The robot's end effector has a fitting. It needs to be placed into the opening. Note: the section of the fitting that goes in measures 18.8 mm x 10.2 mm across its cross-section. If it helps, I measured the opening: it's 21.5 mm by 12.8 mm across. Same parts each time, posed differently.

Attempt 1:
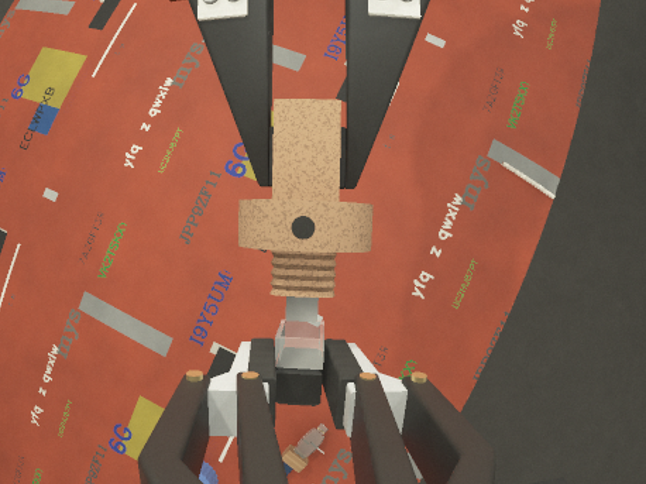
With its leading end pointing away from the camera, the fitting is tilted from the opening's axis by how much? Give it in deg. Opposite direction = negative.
0
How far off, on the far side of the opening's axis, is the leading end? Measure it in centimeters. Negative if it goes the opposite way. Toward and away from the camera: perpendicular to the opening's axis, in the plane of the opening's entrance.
0.0
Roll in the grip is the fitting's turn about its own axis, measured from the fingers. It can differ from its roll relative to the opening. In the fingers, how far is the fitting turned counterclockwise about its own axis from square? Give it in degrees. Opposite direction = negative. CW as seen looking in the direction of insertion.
2
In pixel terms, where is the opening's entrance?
(301, 328)
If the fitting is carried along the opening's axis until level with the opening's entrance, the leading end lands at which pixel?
(301, 328)
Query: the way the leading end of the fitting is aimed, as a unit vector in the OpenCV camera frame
[-0.02, 0.97, 0.23]

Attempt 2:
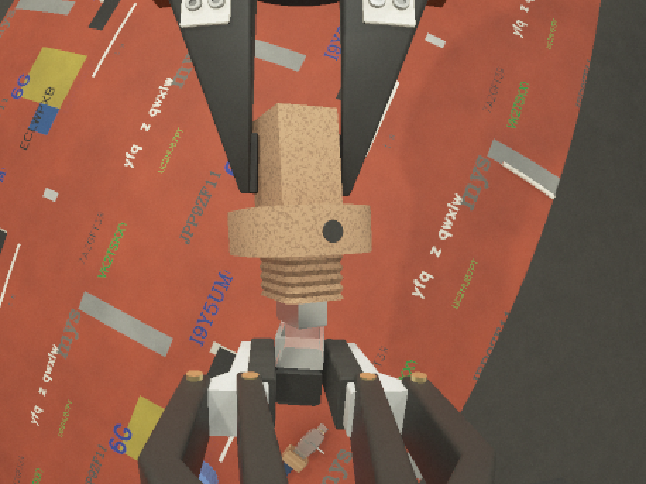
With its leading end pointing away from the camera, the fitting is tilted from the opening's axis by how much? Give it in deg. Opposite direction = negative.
-2
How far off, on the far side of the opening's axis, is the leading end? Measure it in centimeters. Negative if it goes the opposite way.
-0.2
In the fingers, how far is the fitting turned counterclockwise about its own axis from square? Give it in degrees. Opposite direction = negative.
27
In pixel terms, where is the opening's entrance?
(301, 328)
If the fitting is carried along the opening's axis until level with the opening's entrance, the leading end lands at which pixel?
(300, 330)
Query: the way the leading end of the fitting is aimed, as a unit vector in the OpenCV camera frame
[0.05, 0.98, 0.18]

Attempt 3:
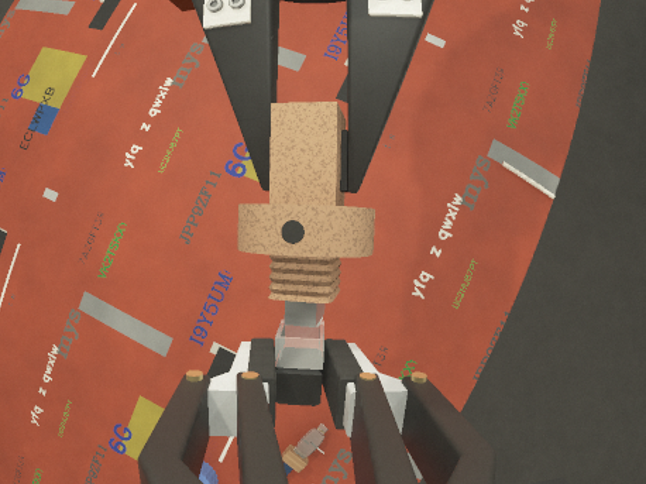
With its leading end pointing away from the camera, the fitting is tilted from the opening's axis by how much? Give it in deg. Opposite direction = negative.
0
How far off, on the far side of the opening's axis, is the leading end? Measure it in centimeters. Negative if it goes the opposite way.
-0.1
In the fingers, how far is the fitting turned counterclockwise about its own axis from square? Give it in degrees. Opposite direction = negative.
0
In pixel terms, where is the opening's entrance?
(301, 328)
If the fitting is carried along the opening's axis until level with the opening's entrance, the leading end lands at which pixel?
(305, 330)
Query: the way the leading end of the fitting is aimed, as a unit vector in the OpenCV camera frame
[-0.02, 0.97, 0.23]

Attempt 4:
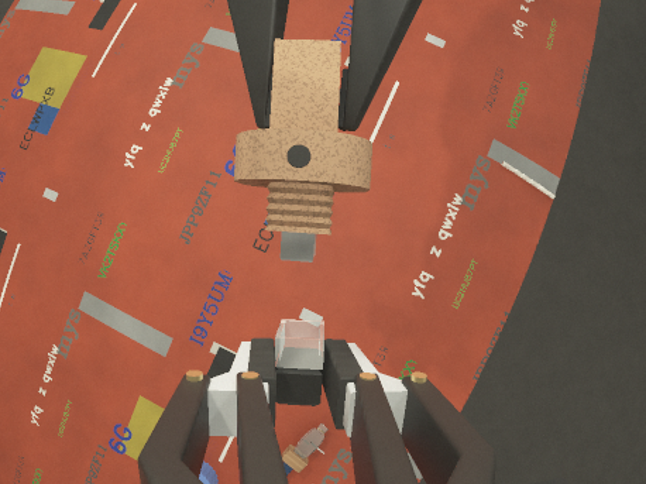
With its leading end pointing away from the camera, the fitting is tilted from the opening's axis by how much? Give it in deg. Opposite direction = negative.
0
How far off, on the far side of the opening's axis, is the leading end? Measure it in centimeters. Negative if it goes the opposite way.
-0.2
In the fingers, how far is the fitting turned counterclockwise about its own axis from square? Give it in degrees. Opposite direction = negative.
24
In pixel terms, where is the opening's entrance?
(301, 328)
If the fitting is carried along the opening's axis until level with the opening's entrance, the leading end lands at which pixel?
(296, 329)
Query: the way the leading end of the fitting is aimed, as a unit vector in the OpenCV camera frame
[-0.05, 0.97, 0.23]

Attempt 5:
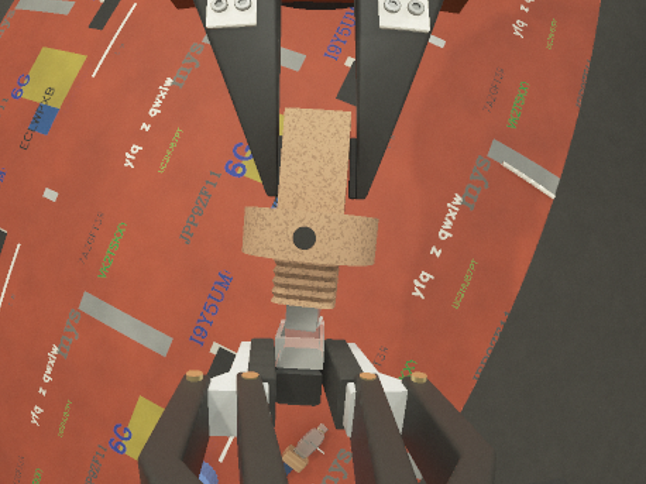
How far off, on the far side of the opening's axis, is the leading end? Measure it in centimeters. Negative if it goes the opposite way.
0.0
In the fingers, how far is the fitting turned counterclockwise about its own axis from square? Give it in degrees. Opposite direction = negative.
-4
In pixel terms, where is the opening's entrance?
(301, 328)
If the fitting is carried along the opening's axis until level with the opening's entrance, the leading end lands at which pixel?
(302, 328)
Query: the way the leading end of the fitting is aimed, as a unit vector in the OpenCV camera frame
[-0.07, 0.97, 0.23]

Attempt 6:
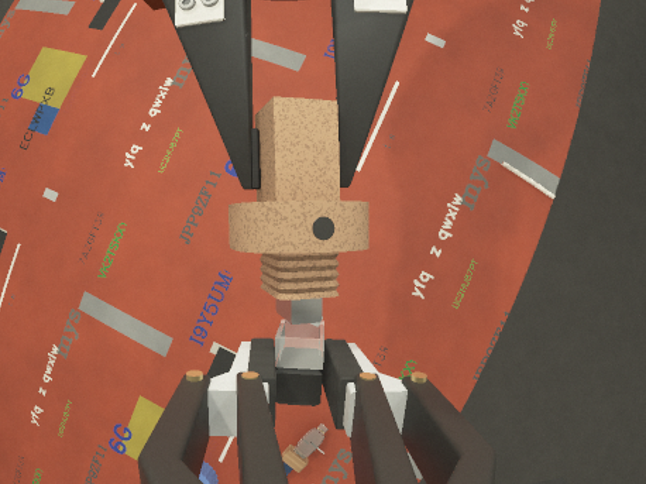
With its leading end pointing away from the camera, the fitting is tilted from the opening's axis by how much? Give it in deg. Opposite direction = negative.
0
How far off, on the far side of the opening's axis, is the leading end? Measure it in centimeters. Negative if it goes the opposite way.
-0.2
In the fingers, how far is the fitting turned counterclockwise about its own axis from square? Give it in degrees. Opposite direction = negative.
23
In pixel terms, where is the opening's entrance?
(301, 328)
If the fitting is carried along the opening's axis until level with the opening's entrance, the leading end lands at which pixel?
(297, 330)
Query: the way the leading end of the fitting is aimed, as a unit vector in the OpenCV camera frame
[0.03, 0.97, 0.22]
